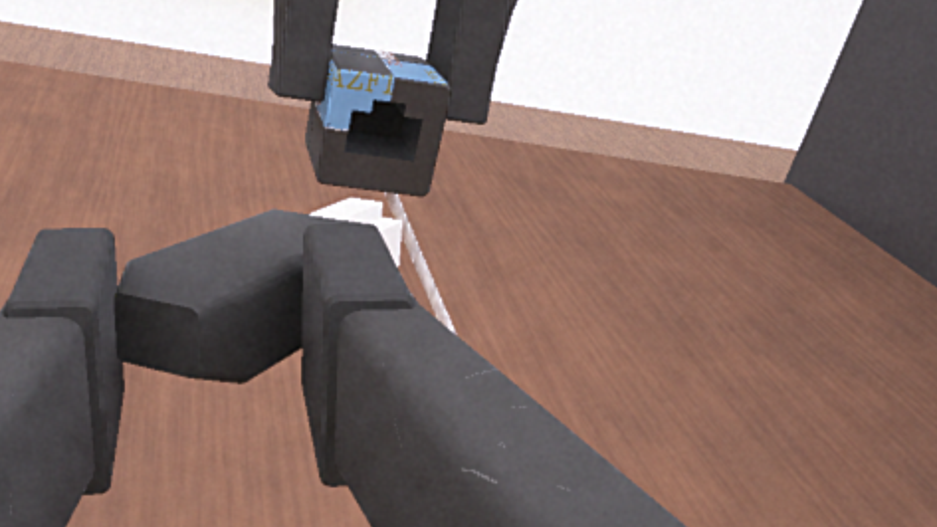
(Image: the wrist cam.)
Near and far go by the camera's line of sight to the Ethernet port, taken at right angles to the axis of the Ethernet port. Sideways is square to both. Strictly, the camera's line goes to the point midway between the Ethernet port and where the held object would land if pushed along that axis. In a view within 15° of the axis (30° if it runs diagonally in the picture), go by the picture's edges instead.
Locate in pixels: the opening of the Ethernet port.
(383, 135)

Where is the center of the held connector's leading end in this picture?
(364, 237)

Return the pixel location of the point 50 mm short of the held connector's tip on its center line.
(172, 327)

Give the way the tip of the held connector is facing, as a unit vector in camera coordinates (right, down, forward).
[0.48, -0.30, 0.82]

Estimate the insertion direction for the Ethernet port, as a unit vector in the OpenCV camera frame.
[-0.06, -0.47, 0.88]

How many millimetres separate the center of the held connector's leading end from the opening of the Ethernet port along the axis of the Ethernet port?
31 mm

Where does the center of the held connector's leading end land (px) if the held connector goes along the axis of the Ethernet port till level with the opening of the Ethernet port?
(340, 173)

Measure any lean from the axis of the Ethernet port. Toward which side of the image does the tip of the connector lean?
Right

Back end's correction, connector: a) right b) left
a

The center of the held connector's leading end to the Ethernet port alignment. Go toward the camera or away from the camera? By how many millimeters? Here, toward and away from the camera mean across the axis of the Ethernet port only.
Toward, 3 mm

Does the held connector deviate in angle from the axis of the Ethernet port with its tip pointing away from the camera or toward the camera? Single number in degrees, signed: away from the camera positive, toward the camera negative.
22.2

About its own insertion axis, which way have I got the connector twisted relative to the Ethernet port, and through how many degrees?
Counterclockwise, through 8.3 degrees.

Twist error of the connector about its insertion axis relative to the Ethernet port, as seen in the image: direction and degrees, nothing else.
counterclockwise 8.3°
